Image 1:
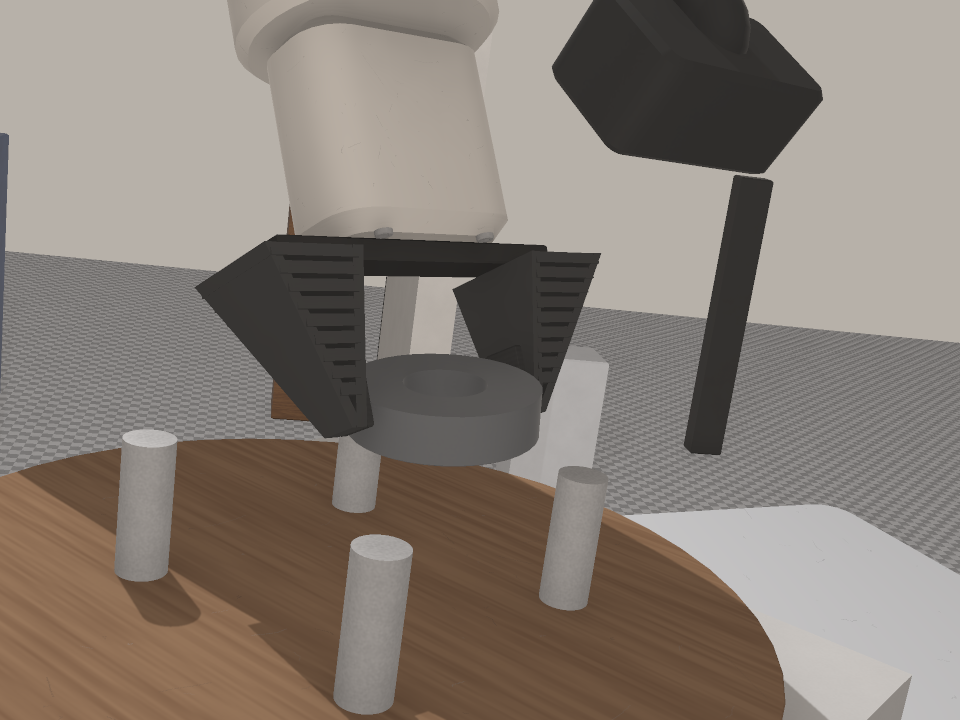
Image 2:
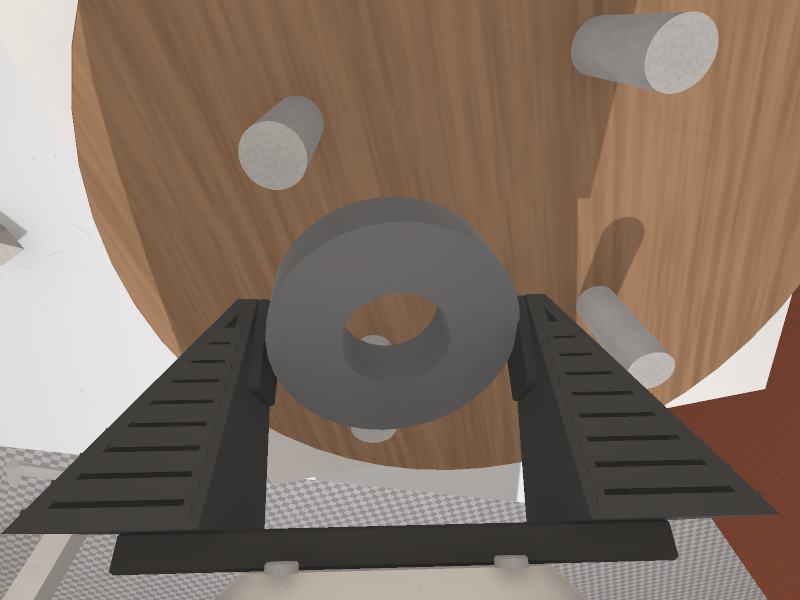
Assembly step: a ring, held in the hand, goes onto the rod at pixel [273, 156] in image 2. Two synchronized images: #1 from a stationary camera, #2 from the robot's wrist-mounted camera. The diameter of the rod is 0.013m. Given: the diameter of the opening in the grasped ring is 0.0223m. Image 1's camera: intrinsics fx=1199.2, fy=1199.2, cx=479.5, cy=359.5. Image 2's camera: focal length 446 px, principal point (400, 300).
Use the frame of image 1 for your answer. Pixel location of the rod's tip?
(583, 474)

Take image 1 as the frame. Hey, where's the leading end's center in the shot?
(442, 429)

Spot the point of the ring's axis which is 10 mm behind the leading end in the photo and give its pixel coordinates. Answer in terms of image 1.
(444, 393)

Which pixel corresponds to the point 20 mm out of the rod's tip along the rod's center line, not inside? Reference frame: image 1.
(595, 401)

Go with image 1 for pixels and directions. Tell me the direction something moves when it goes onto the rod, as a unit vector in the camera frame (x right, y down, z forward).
[-0.13, 0.96, 0.25]

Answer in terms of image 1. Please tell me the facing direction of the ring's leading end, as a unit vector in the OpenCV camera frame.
[-0.06, 0.95, 0.30]

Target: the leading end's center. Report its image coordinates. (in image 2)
(389, 306)

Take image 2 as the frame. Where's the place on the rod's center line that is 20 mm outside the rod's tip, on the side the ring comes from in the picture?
(248, 189)

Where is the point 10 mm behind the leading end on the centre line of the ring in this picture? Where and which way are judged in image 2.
(394, 332)

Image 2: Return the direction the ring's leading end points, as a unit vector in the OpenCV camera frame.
[-0.14, -0.53, 0.84]

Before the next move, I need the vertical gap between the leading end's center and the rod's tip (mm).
3.7 mm

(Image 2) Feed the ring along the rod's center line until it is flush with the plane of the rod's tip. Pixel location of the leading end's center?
(388, 297)

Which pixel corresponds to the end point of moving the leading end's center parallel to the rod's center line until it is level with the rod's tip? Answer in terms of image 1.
(441, 442)

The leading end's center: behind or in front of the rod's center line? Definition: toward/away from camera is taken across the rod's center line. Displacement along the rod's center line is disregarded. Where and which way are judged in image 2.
behind

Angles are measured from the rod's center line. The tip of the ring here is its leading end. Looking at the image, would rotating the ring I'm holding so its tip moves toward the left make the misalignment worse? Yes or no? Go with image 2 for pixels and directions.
Yes

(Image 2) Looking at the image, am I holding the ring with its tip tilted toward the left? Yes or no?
Yes

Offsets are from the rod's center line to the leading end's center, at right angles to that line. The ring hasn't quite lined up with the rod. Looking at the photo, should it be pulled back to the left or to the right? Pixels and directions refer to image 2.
It should be pulled back to the left.

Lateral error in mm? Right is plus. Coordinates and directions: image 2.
28.6 mm

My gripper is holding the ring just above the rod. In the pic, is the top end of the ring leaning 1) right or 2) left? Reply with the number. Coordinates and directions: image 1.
2

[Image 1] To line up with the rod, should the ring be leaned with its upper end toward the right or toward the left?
Its upper end should be leaned toward the right.
